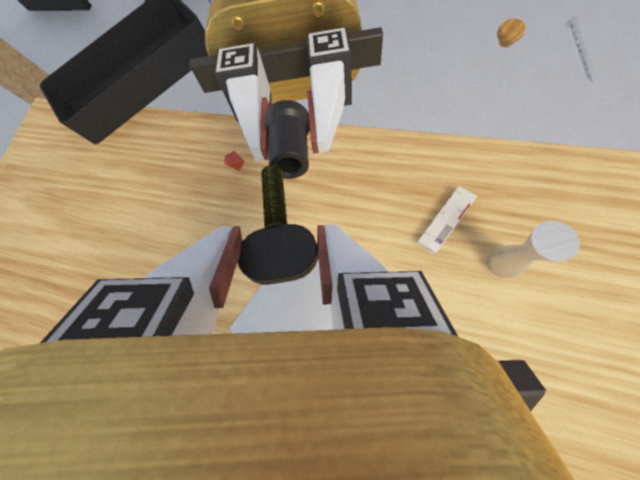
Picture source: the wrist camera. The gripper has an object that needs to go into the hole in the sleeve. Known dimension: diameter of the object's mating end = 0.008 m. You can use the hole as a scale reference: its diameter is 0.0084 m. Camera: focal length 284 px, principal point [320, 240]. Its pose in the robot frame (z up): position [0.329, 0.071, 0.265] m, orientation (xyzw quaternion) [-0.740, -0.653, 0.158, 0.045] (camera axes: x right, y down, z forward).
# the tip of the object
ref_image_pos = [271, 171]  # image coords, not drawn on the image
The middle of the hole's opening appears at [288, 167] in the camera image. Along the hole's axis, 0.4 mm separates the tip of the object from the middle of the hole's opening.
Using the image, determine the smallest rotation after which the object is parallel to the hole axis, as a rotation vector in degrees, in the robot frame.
[1, -1, -3]

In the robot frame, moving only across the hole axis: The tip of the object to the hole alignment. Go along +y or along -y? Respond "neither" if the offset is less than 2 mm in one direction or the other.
+y

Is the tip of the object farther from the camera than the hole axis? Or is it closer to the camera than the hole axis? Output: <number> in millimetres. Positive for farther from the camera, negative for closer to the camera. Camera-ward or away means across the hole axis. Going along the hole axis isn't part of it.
2

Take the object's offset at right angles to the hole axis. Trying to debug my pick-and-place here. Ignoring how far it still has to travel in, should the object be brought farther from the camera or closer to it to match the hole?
Closer

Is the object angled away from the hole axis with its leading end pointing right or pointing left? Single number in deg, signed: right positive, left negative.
-4

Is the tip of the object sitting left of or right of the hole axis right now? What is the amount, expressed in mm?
6 mm left

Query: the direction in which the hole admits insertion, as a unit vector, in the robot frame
[-0.99, 0.00, -0.15]

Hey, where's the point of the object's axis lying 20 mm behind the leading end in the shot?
[275, 219]

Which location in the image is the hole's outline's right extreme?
[300, 167]

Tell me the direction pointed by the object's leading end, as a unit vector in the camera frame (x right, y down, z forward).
[-0.13, -0.90, 0.43]

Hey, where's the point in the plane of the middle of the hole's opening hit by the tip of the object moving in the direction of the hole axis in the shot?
[271, 170]

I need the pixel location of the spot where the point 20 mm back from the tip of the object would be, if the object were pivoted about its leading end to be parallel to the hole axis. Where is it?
[271, 219]

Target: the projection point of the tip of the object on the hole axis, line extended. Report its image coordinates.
[289, 167]

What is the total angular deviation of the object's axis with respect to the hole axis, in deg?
4
